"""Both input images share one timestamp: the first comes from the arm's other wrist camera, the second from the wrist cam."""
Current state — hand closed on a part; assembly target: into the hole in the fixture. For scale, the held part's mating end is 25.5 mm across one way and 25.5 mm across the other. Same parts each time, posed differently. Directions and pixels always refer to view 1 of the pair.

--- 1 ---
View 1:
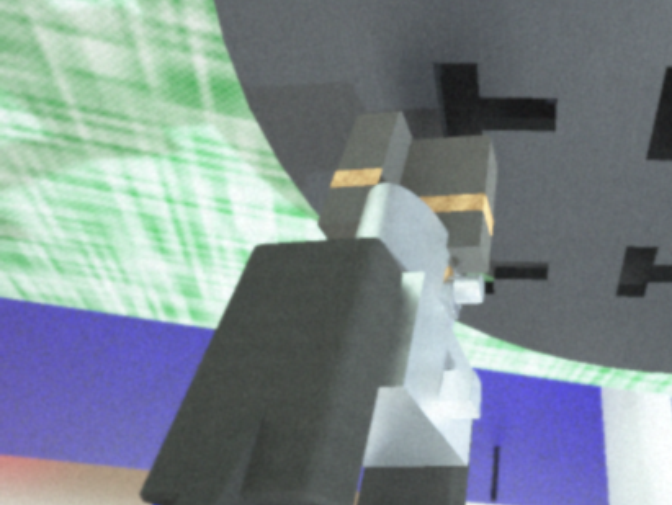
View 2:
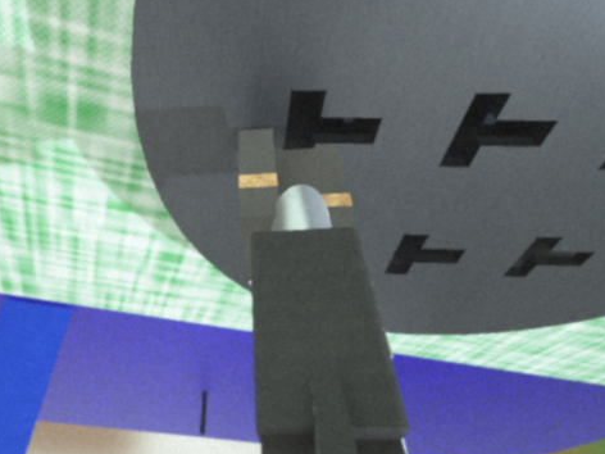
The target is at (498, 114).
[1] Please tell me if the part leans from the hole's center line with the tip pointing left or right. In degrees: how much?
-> Left, 1°

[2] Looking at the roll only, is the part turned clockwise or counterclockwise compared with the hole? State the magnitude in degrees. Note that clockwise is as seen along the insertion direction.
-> Counterclockwise, 6°

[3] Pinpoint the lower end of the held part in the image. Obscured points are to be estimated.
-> (436, 152)

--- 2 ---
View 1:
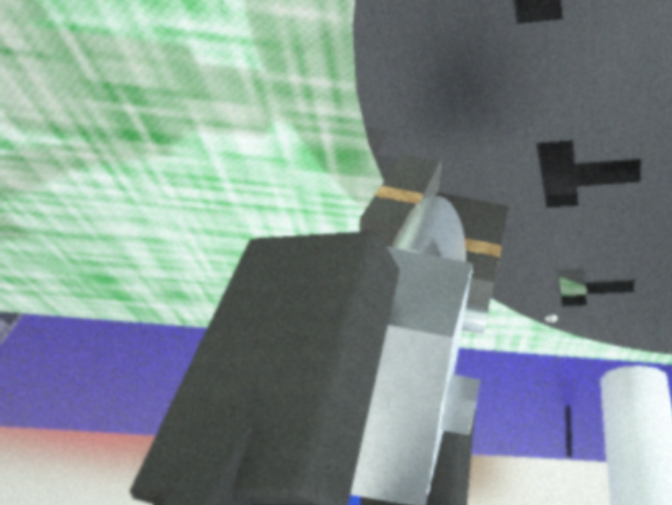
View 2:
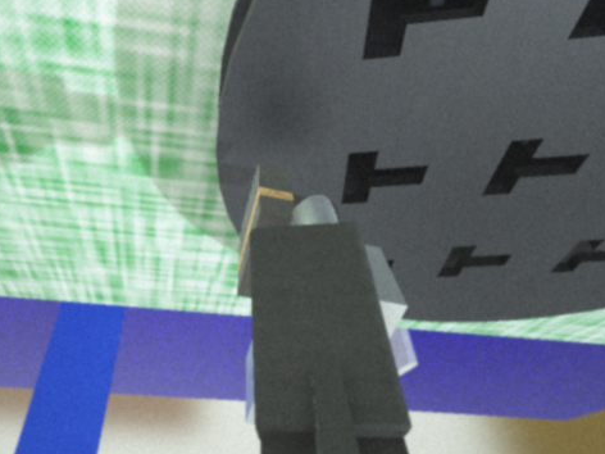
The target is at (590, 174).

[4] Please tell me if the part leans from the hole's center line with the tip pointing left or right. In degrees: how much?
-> Right, 3°

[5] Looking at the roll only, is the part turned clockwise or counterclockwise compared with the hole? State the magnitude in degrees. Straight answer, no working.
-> Clockwise, 17°

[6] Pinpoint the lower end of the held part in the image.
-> (453, 209)

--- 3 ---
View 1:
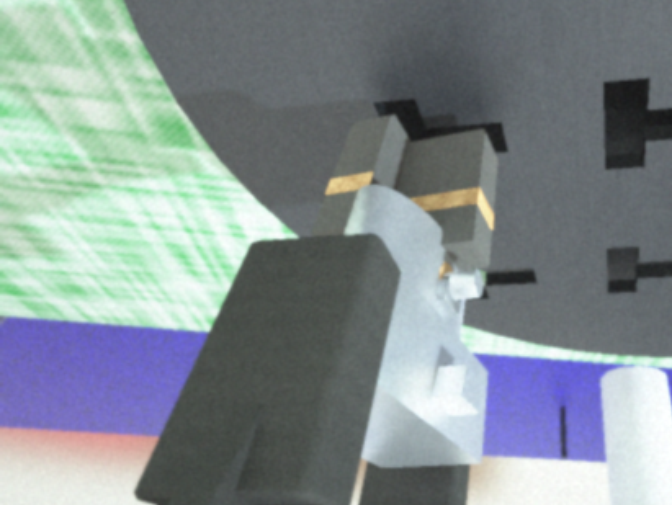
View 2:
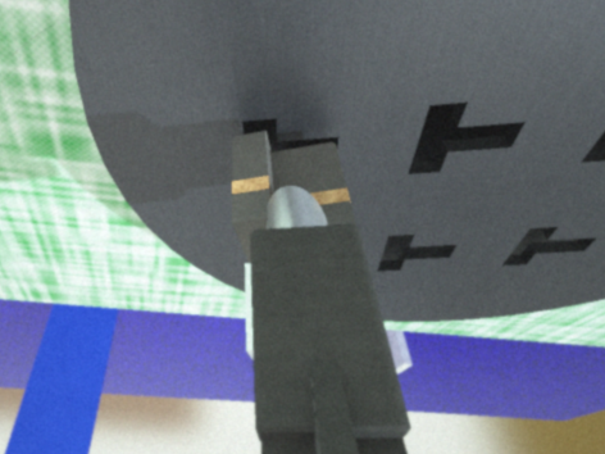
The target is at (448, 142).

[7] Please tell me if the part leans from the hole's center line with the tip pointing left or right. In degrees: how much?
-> 0°

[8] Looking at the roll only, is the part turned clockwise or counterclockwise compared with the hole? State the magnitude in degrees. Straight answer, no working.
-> Counterclockwise, 8°

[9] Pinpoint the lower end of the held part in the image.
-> (436, 152)
